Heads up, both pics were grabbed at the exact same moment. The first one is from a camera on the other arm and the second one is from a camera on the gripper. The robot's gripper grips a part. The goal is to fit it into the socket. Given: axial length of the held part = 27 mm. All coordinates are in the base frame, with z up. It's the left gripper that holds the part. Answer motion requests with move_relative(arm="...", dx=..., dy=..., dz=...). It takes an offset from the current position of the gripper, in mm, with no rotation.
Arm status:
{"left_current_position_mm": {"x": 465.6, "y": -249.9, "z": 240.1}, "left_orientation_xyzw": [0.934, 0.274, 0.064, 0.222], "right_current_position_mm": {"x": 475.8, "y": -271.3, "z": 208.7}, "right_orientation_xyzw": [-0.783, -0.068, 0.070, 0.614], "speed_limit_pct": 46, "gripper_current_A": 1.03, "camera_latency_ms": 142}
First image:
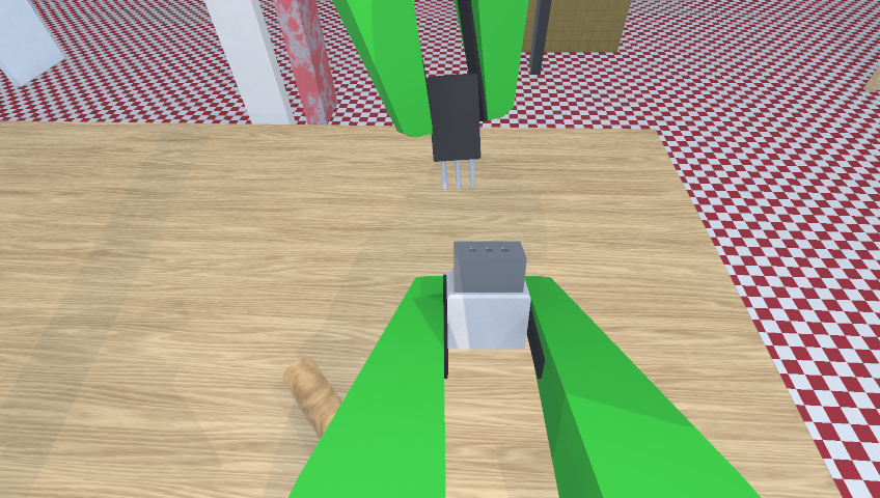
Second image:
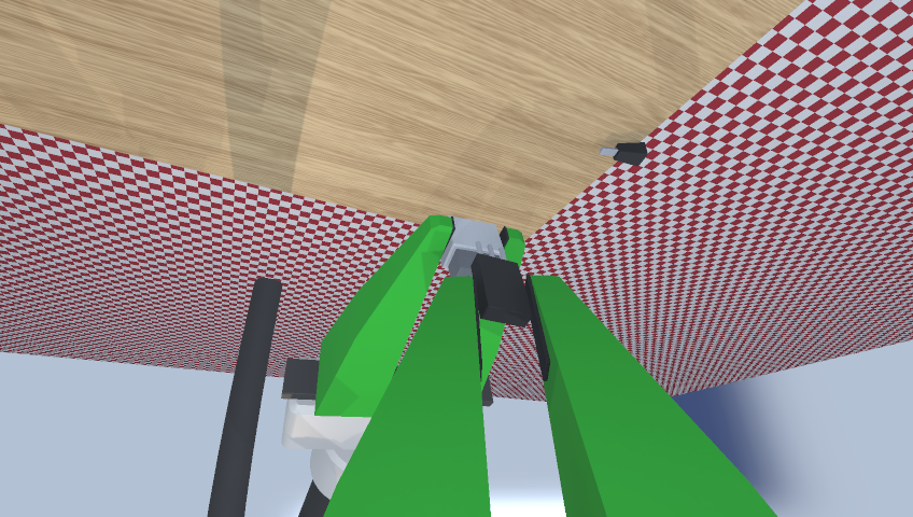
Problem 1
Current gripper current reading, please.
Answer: 1.03 A
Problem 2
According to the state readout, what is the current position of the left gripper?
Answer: {"x": 465.6, "y": -249.9, "z": 240.1}
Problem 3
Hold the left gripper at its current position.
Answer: move_relative(arm="left", dx=0.0, dy=0.0, dz=0.0)
